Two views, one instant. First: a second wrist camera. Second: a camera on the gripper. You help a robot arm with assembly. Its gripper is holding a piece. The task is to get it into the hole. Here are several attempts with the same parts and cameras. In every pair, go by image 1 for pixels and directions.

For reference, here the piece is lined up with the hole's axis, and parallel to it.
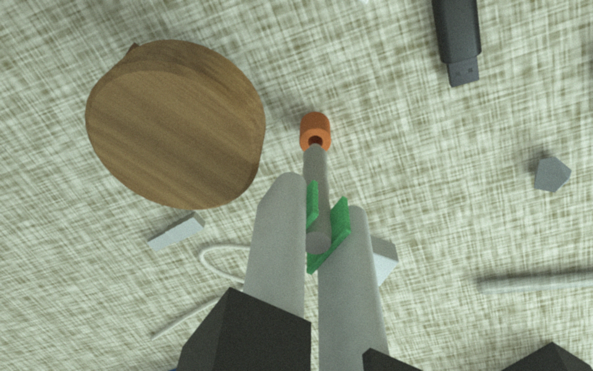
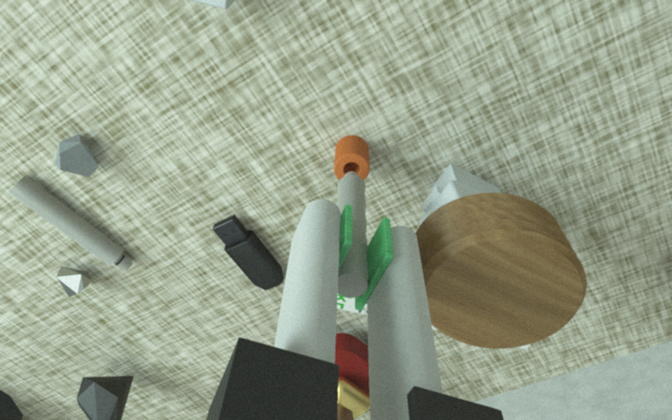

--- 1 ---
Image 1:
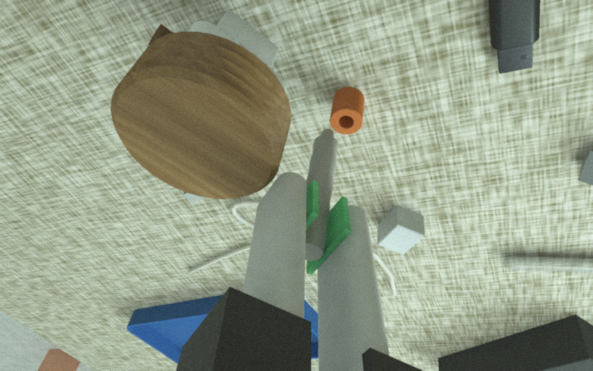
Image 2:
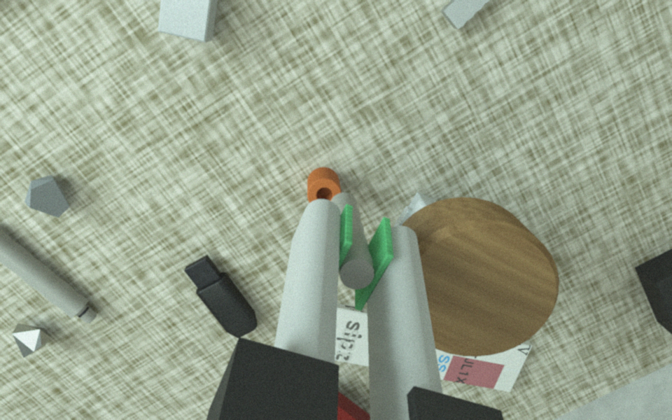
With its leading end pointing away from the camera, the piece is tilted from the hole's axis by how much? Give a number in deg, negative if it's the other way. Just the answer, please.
0
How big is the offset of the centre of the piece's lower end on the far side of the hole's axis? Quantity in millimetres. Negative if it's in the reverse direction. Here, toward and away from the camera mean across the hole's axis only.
1
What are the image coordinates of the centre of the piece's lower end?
[328, 132]
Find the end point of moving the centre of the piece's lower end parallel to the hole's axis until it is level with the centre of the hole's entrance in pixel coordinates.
[329, 121]
